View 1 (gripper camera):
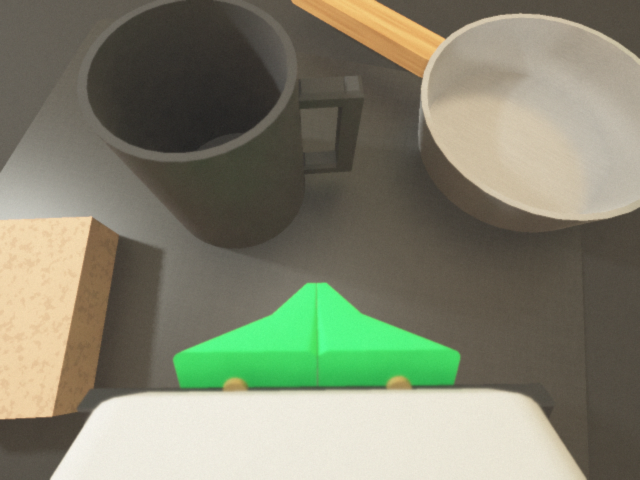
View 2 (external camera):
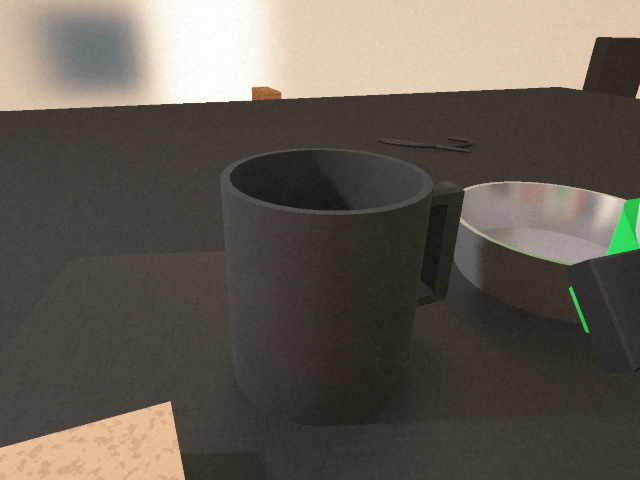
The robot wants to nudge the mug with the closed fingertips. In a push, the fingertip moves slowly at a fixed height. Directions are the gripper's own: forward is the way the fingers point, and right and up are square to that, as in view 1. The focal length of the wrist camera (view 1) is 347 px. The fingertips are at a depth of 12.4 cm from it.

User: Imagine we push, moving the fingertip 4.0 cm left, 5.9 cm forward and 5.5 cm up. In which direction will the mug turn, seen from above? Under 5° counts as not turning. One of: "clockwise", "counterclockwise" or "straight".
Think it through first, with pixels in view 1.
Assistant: The push goes from (316, 297) to (224, 115).
In view 1, it goes mostly up.
The center of mass is at (235, 149). Projected to the push's height, it's at (218, 104).
The push's line passes through the center of mass.
Pushing up, through the center of mass, slides it with almost no turn.
Answer: straight

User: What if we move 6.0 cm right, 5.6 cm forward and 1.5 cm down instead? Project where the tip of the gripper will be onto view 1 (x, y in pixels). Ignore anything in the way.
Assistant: (430, 256)

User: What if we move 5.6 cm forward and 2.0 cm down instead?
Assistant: (316, 265)
